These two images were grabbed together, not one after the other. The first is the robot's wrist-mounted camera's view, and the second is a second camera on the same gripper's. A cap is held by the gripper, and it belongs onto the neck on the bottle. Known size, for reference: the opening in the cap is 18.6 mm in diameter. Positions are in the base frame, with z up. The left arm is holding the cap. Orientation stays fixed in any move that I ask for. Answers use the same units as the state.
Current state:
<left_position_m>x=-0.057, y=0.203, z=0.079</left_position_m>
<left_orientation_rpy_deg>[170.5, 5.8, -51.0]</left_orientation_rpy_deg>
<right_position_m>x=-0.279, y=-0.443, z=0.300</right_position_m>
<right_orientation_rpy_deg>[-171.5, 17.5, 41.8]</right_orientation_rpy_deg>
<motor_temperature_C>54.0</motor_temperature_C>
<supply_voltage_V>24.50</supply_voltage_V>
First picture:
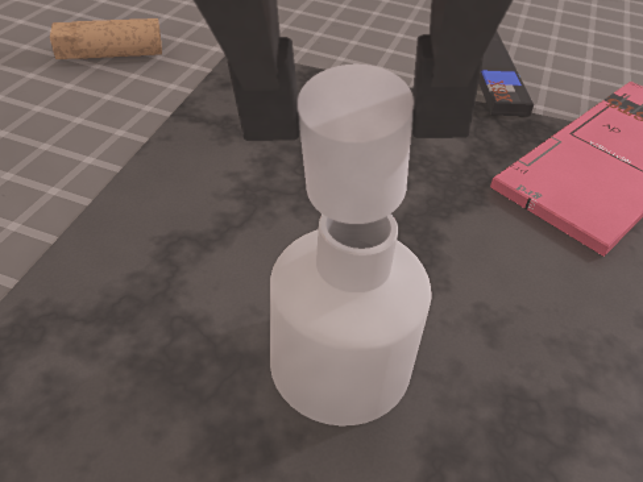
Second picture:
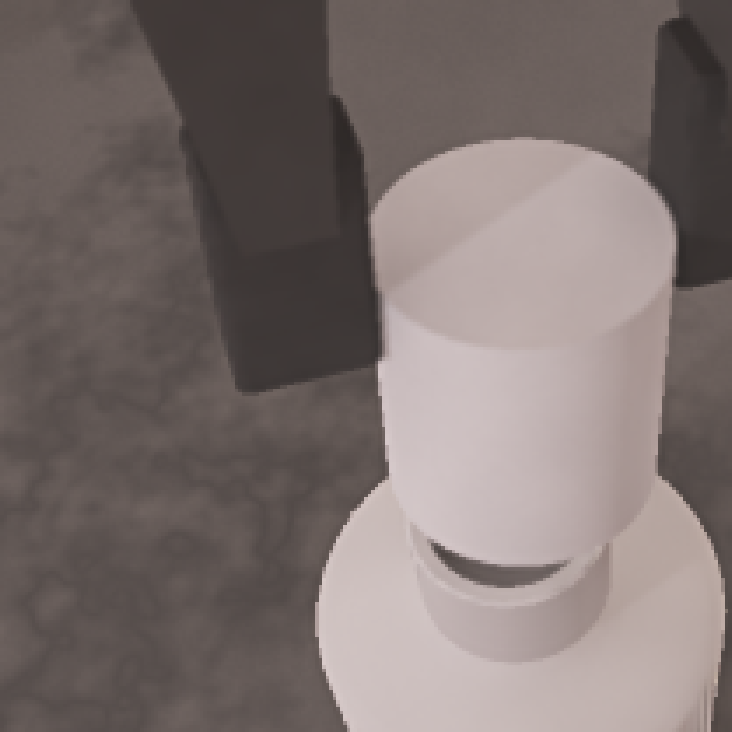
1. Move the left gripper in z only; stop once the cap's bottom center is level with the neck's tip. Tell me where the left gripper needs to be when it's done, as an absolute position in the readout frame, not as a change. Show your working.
Now at x=-0.057, y=0.203, z=0.079
Move by x=0.000, y=0.000, z=-0.010
x: -0.057 + 0.000 = -0.057
y: 0.203 + 0.000 = 0.203
z: 0.079 - 0.010 = 0.069
Answer: x=-0.057, y=0.203, z=0.069
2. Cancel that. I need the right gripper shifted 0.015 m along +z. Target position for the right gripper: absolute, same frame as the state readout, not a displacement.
x=-0.279, y=-0.443, z=0.315
